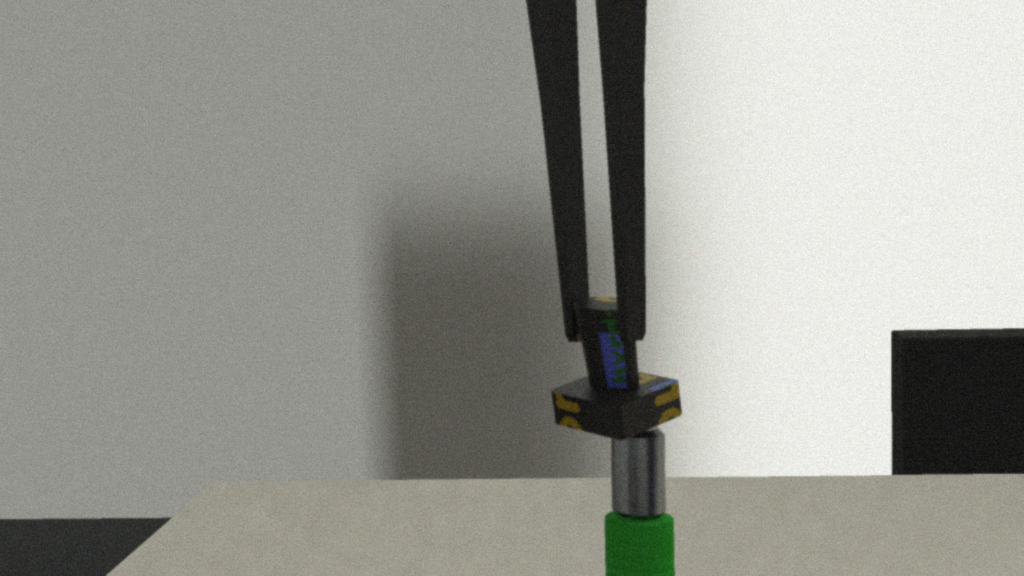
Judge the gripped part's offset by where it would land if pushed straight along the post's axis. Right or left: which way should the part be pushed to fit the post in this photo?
It should be pushed to the right.

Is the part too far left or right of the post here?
left

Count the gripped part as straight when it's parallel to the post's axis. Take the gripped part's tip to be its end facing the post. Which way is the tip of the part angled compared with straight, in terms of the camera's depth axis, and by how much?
Away from the camera, 9°

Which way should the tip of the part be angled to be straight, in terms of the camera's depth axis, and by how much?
Toward the camera, 9°

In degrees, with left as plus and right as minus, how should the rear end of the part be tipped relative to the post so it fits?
-6°

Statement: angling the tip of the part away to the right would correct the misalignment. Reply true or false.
false

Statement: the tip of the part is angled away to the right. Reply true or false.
true

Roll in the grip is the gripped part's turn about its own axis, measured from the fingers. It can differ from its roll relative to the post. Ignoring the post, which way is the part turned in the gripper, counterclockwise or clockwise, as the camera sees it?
It's turned counterclockwise in the gripper.

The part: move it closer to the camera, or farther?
Farther

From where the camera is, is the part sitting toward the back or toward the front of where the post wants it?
front

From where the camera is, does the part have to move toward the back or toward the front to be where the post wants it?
back
